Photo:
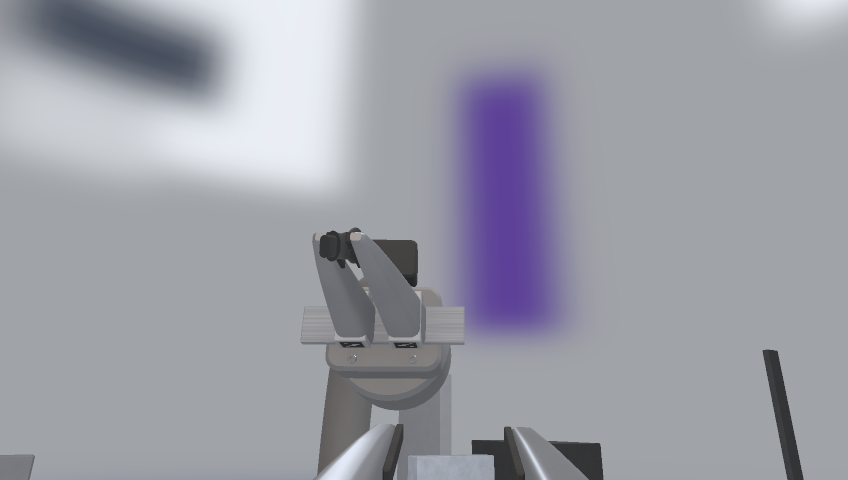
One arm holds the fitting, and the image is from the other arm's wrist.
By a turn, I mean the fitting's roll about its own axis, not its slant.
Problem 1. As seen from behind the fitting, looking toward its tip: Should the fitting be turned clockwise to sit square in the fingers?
Yes
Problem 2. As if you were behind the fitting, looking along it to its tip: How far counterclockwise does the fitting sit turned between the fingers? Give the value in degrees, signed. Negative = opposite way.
4
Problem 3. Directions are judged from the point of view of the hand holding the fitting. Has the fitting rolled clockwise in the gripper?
No
